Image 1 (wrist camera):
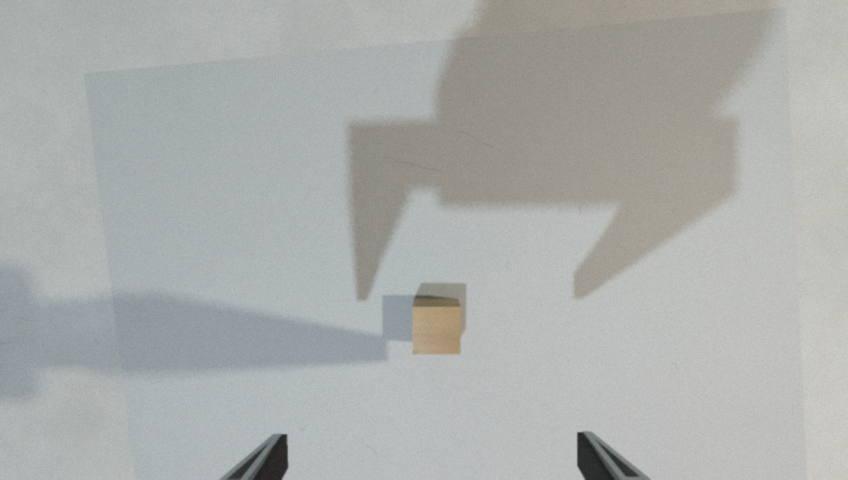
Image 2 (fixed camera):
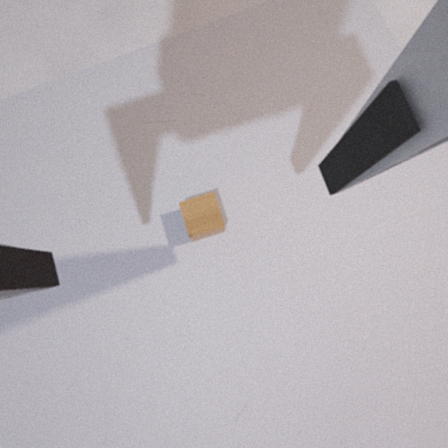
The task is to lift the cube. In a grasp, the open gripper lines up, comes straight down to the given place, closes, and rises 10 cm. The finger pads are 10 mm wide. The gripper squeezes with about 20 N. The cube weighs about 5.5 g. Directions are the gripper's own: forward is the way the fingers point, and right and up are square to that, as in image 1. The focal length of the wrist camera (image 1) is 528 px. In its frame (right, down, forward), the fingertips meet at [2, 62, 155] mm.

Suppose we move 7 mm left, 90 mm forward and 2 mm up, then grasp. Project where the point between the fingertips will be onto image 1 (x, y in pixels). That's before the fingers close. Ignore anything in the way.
[415, 357]

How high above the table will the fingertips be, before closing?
6 mm

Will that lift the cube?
No
